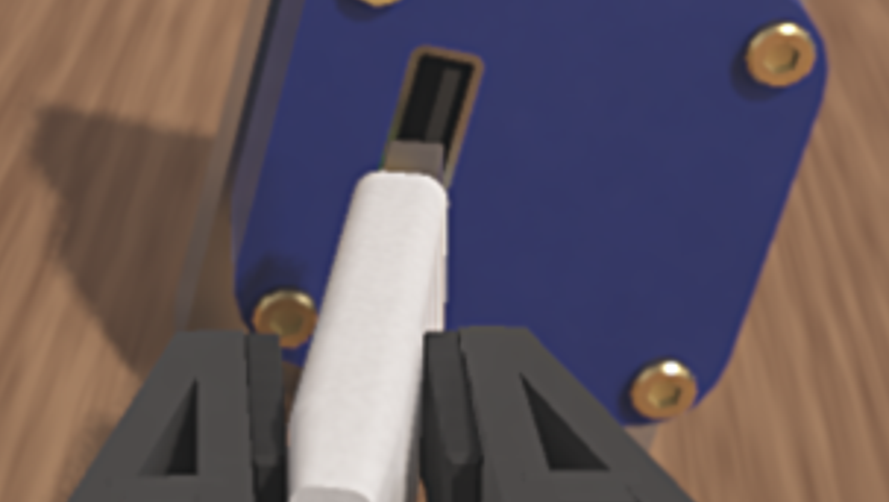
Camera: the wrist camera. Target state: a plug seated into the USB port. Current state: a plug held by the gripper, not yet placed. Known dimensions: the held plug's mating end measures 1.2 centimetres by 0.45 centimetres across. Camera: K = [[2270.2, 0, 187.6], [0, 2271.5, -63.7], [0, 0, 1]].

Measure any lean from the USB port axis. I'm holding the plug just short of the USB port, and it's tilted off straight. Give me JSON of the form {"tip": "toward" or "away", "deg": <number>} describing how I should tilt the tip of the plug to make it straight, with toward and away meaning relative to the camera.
{"tip": "toward", "deg": 4}

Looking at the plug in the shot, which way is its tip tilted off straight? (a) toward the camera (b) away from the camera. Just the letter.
b

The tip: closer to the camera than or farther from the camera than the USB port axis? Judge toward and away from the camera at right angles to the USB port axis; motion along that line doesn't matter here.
Farther

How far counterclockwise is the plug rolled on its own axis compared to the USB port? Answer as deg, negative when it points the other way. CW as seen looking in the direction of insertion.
13

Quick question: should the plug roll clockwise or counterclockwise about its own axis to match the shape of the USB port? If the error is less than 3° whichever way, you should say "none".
Clockwise

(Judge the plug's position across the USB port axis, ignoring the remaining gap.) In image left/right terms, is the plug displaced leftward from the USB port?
Yes

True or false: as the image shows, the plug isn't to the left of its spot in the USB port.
False

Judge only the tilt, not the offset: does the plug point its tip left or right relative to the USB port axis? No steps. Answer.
Right

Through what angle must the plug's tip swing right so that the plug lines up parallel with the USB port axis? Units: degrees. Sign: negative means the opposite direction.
-10
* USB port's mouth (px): (430, 120)
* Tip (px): (414, 207)
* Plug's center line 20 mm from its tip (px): (388, 325)
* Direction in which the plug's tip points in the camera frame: [0.19, -0.33, 0.92]
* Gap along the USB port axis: 13.0 mm
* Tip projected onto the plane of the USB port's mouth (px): (400, 136)
